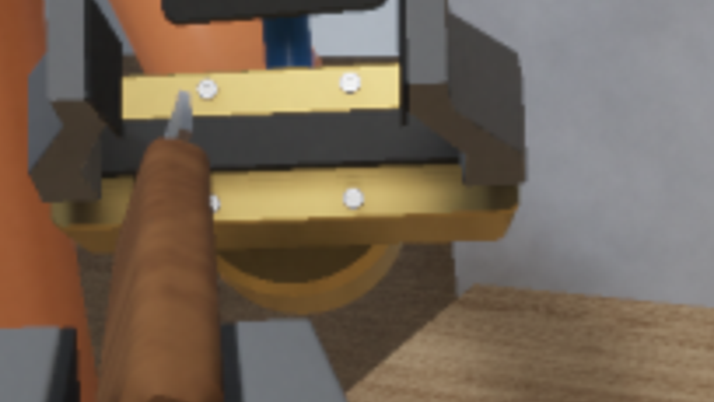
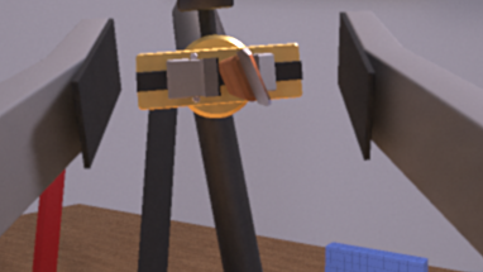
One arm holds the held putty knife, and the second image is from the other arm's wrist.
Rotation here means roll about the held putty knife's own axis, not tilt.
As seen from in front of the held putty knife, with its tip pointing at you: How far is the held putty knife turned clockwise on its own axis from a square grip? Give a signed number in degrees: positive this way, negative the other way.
-19
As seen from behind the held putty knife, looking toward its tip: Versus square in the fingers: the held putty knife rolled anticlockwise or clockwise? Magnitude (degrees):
clockwise, 19°
